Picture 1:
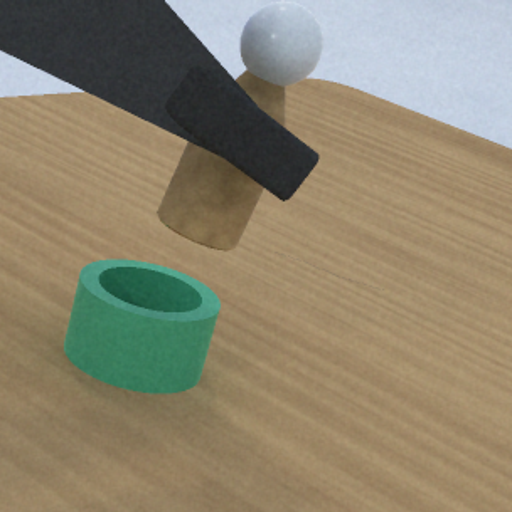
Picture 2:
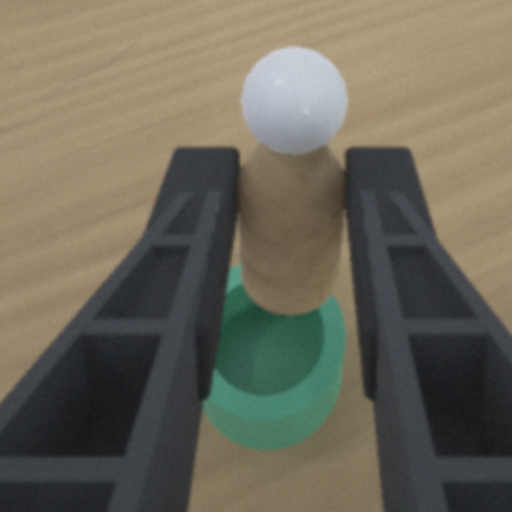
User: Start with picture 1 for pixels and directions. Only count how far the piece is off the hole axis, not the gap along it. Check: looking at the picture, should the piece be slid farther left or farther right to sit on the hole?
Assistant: Farther left
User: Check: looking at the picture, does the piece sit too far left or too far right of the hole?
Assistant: Too far right
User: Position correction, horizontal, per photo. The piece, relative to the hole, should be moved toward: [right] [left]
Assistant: Left
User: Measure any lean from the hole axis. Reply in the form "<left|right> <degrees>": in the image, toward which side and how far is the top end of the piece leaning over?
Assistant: right 10
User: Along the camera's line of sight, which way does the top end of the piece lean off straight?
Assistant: Away from the camera
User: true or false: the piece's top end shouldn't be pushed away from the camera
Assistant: true
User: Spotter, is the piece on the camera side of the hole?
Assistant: Yes
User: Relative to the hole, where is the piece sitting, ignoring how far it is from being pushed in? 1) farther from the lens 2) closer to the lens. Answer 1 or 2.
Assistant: 2
